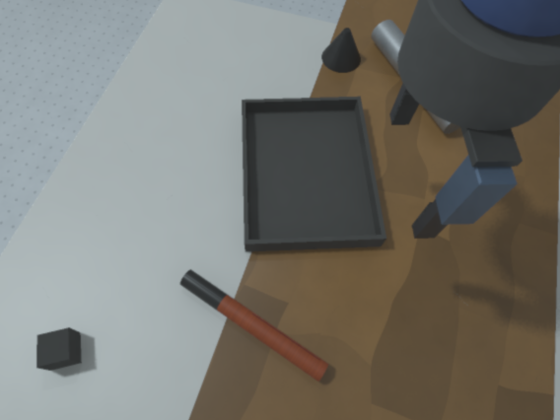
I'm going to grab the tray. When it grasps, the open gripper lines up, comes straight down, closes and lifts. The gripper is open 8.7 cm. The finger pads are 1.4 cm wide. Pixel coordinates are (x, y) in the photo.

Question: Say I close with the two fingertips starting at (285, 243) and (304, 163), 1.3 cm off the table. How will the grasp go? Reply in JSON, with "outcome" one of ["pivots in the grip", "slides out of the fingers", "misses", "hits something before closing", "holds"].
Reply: {"outcome": "hits something before closing"}
